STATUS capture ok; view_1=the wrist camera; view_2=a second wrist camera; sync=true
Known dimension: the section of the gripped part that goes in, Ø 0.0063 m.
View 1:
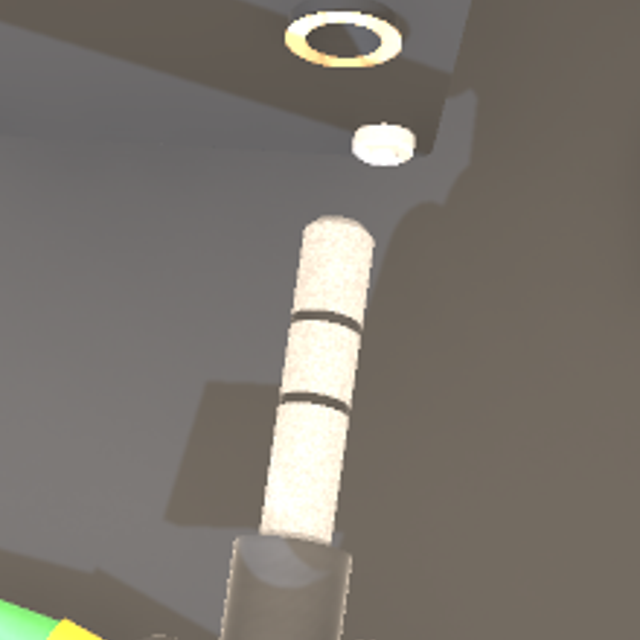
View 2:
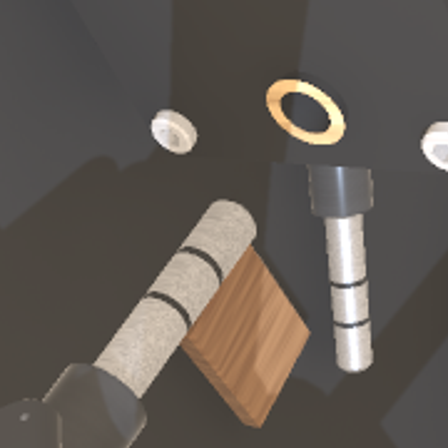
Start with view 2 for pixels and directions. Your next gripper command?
Tilt the gripped part's tail end 3.2 degrees right and 7.1 degrees farther from the camera, pivoting on its tip. Then slide it straight in.
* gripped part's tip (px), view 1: (340, 226)
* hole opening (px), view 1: (343, 40)
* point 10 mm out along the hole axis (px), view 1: (341, 150)
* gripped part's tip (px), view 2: (236, 216)
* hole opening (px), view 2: (305, 112)
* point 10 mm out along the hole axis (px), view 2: (267, 173)
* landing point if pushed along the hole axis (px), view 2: (301, 112)
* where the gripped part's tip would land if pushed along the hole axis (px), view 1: (343, 43)
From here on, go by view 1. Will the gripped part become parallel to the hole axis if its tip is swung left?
yes
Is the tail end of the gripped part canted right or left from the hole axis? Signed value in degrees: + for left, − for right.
7.2
